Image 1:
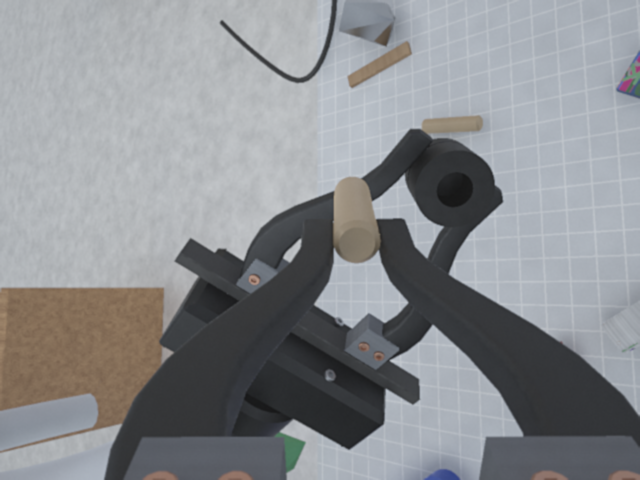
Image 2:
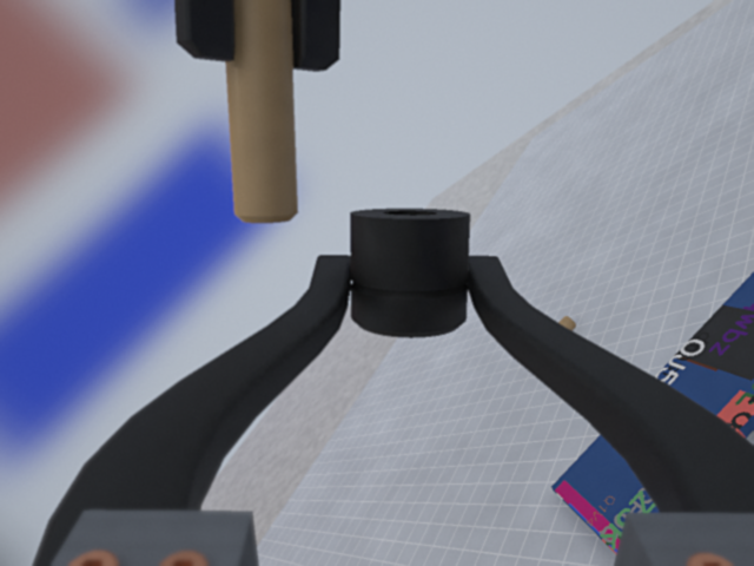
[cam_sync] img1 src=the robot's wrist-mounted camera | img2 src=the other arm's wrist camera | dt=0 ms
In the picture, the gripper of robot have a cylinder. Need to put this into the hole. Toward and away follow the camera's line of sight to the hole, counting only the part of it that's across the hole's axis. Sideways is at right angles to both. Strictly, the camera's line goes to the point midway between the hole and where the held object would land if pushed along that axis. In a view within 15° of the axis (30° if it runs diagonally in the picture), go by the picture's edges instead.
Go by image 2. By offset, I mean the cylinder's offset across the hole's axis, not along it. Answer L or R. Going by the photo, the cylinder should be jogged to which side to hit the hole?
R

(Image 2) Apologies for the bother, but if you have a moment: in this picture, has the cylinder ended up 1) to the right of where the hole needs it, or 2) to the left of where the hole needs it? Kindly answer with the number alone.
2

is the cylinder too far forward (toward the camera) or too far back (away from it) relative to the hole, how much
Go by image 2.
too far forward, 18 mm

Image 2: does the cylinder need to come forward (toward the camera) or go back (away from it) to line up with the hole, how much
back, 18 mm

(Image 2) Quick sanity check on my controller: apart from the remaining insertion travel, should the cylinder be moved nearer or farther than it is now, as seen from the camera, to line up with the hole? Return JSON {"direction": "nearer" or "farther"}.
{"direction": "farther"}
